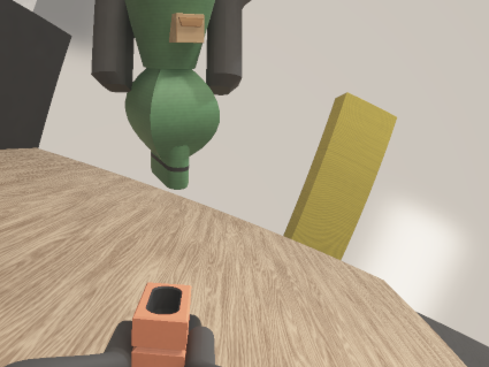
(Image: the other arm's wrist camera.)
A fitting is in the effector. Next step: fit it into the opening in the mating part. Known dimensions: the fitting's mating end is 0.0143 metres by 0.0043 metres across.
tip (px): (168, 178)
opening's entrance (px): (165, 299)
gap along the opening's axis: 26.4 mm
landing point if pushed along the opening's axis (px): (163, 297)
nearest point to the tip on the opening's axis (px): (170, 178)
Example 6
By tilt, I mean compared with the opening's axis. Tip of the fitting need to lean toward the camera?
Yes
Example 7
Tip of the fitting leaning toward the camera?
No
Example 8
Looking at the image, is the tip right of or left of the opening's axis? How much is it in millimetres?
left, 0.3 mm
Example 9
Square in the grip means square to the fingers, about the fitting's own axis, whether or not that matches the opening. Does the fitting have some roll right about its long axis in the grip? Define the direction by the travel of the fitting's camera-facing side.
yes
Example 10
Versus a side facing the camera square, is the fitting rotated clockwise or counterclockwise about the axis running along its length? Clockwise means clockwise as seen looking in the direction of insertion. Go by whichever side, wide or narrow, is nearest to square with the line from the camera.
counterclockwise
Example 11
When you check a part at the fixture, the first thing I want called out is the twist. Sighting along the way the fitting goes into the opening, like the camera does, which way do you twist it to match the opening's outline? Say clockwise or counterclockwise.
clockwise
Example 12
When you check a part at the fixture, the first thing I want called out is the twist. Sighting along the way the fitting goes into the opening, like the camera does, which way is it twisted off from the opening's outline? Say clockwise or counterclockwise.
counterclockwise
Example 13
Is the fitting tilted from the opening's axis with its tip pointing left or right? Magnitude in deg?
right, 1 degree
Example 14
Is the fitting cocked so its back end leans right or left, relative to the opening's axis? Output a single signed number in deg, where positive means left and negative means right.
+1
